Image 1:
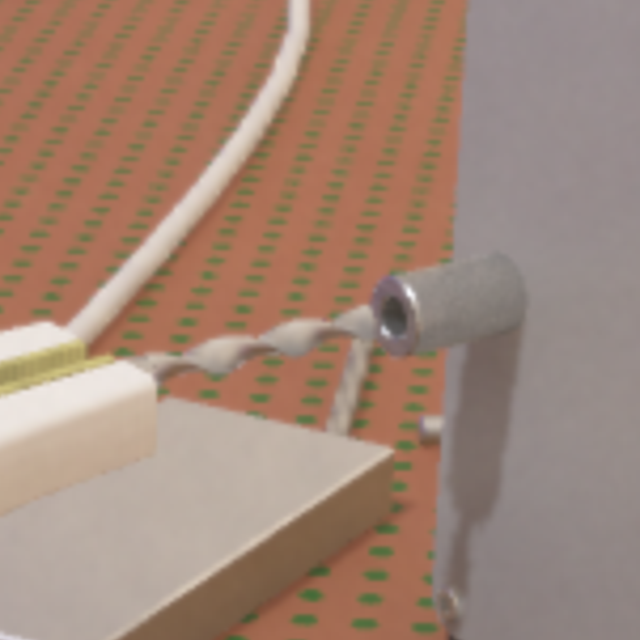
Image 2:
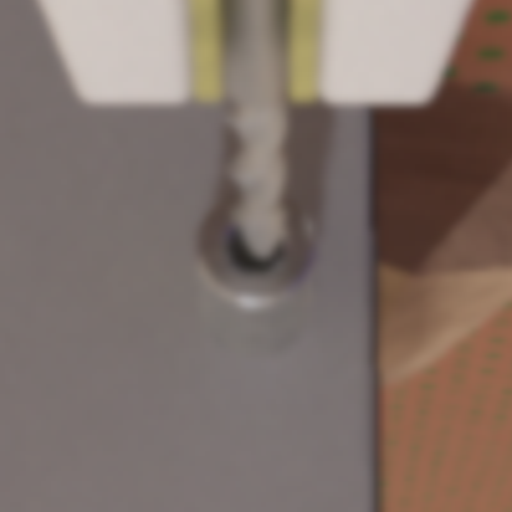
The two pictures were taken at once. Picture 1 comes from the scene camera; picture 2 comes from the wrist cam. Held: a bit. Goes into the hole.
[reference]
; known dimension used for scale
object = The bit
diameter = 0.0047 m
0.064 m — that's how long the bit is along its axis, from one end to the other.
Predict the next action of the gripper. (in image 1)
It's lined up and straight, so slide it straight in.
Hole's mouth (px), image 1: (392, 318)
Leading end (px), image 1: (370, 322)
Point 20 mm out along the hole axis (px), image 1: (269, 346)
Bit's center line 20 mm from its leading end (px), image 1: (245, 351)
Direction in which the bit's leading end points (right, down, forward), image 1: [0.73, -0.02, 0.69]
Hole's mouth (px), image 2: (255, 245)
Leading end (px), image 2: (256, 233)
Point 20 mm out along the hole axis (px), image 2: (255, 168)
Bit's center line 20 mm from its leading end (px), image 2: (256, 153)
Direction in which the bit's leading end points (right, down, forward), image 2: [0.00, 0.42, 0.91]
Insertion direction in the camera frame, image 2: [0.00, 0.42, 0.91]
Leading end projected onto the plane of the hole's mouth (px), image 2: (256, 246)
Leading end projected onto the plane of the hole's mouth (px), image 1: (392, 317)
